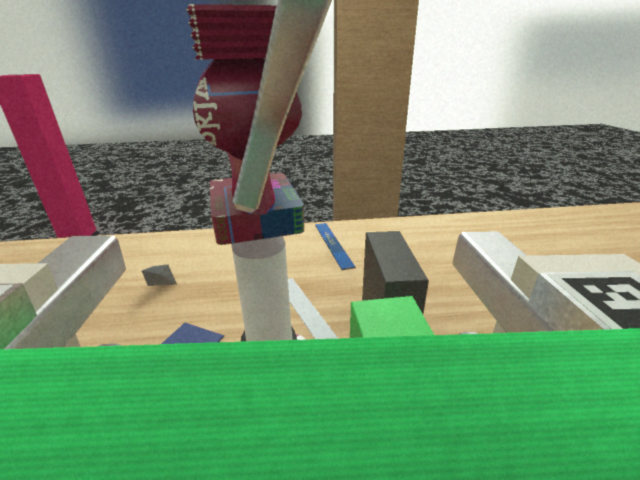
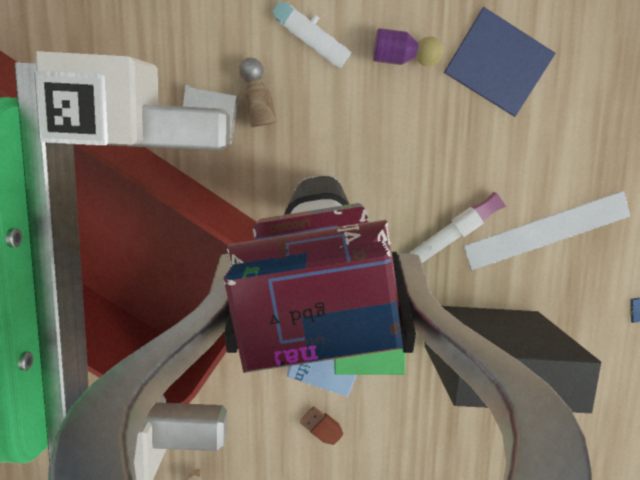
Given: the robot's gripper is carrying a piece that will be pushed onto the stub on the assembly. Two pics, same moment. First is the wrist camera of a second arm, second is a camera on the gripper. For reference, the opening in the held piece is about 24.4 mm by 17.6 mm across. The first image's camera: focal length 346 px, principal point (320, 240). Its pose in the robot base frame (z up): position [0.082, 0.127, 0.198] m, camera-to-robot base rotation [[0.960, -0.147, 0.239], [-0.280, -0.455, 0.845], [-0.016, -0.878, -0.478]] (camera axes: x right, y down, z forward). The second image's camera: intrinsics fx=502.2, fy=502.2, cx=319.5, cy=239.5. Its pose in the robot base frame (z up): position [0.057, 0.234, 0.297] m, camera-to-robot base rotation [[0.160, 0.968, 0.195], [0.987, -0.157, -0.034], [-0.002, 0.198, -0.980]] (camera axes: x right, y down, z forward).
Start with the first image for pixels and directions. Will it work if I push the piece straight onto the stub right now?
Yes. It's lined up and straight, so slide it straight on.
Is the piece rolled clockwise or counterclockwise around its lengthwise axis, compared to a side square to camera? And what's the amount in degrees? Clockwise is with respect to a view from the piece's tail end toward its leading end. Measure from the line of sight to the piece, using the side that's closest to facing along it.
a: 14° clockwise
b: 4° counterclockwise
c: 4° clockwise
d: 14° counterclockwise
b
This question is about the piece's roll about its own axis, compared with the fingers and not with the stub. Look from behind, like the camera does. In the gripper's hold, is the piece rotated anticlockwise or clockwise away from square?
It's rotated anticlockwise by 9 degrees.
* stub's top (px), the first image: (257, 240)
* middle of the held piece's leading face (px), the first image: (255, 217)
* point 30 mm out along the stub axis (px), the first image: (246, 147)
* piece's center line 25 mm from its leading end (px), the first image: (246, 135)
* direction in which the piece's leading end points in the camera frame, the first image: [0.02, 0.88, 0.48]
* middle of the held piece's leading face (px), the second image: (316, 251)
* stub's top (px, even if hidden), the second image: (317, 245)
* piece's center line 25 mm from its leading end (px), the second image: (315, 274)
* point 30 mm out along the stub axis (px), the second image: (316, 269)
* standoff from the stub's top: 8 mm
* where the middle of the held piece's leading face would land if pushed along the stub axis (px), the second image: (316, 245)
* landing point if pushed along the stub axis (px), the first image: (258, 240)
